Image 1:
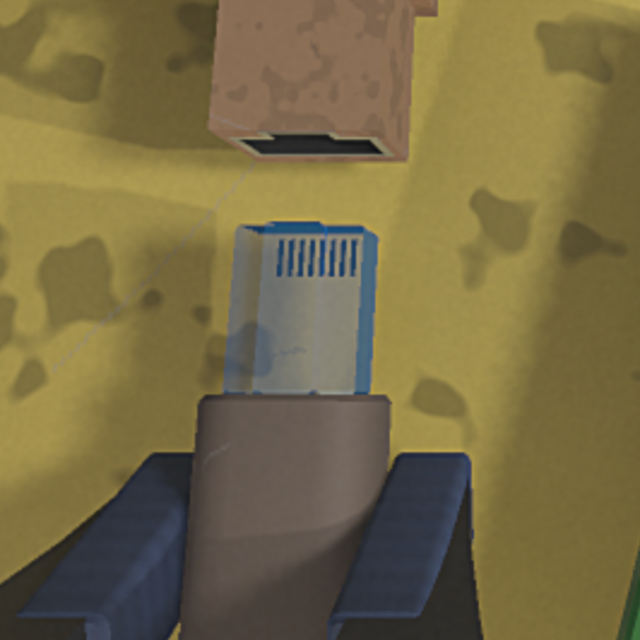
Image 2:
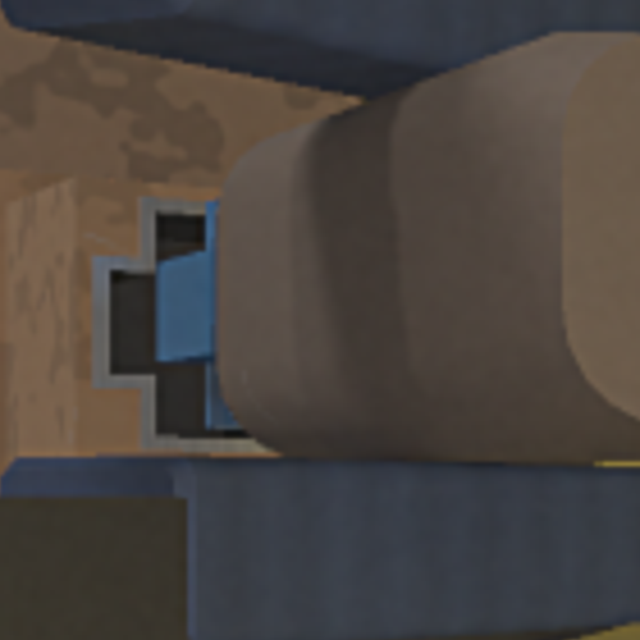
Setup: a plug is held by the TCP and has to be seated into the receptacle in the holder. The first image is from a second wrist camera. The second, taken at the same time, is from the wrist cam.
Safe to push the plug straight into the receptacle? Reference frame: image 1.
Yes. It's lined up and straight, so slide it straight in.

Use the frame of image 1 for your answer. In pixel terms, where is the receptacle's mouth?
(314,146)

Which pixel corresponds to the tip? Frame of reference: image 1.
(309,229)

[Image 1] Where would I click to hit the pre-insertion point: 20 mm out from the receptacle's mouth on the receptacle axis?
(300,361)

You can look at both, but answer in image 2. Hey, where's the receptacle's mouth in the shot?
(230,328)

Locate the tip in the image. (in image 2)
(276,319)

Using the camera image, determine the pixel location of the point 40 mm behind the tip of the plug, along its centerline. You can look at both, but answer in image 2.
(587,262)

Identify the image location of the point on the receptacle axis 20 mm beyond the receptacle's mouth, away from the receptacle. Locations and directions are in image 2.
(352,305)

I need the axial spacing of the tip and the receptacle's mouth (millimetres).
8 mm

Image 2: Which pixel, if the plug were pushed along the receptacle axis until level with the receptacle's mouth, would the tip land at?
(231,327)

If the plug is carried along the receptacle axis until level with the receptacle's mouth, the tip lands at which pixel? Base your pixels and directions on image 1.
(314,146)

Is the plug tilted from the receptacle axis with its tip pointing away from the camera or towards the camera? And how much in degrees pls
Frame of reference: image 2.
0°
